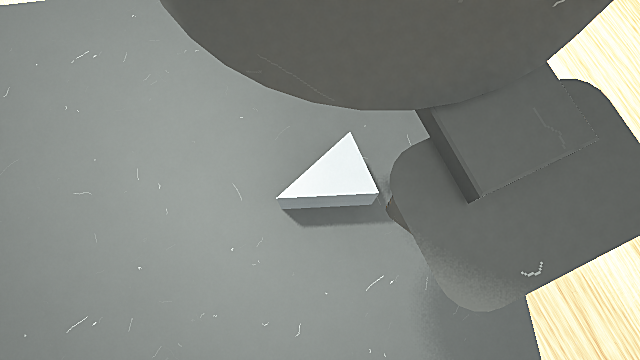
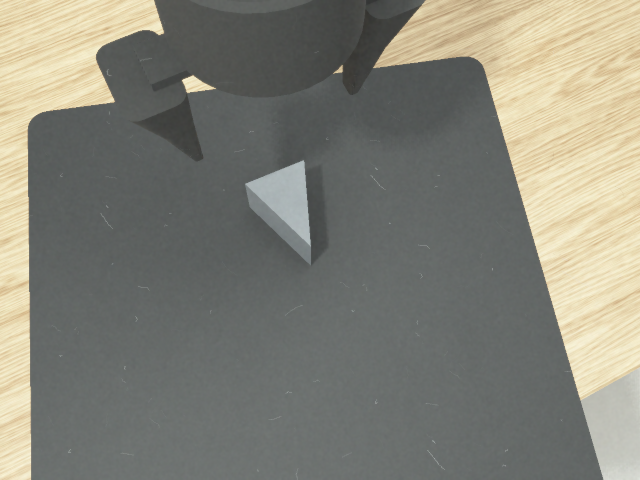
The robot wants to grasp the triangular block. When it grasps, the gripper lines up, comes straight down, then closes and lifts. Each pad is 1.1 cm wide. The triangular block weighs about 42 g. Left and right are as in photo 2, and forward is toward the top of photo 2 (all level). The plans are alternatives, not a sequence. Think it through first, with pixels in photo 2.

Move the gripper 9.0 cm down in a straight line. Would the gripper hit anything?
Path of the gripper's tip: (274, 119) to (282, 192)
Height above the table: 13.3 cm to 4.3 cm
Nothing is in the way.
Answer: No

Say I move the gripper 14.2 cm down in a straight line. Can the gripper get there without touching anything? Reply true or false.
Path of the gripper's tip: (274, 119) to (285, 223)
Height above the table: 13.3 cm to -0.8 cm
After 13.4 cm, a finger hits the table at (345, 196).
Answer: false

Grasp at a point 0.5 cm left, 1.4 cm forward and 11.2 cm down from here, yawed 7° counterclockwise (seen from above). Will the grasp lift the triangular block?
Open fingertips: (223, 219) and (328, 158)
Their height above the table: 2.1 cm
Way in: clear.
The fingers overlap it by 1.6 cm from their tips.
Width at the pads: 4.1 cm
Once gripped, the pads press on it about 5° from head-on.
Weight: about 42 g
Center of mass: (287, 207), 1.7 cm horizontally from the middle of where it's gripped
The pads can hold that.
Answer: Yes.

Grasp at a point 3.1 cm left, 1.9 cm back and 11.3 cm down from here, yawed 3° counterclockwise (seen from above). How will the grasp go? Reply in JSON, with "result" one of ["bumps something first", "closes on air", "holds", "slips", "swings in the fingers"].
Open fingertips: (178, 262) and (292, 204)
Their height above the table: 2.1 cm
Way in: a finger hits the triangular block at (292, 186).
Answer: {"result": "bumps something first"}

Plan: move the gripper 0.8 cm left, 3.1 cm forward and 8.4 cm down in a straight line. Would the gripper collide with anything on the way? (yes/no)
Path of the gripper's tip: (274, 119) to (270, 146)
Height above the table: 13.3 cm to 4.9 cm
Nothing is in the way.
Answer: no

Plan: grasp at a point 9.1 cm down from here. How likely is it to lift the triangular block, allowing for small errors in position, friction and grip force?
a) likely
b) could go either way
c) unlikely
Open fingertips: (221, 220) and (340, 167)
Their height above the table: 4.2 cm
Way in: clear.
Between the pads: nothing. They close 0.5 cm short of it.
Answer: c
